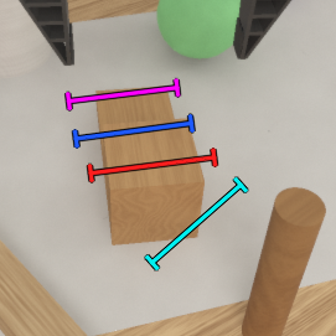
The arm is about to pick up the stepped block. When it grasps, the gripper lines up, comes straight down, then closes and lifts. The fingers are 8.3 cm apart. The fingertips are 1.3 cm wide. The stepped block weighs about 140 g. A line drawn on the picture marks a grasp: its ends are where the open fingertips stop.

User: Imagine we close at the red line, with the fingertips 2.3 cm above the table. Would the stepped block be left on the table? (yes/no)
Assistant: no
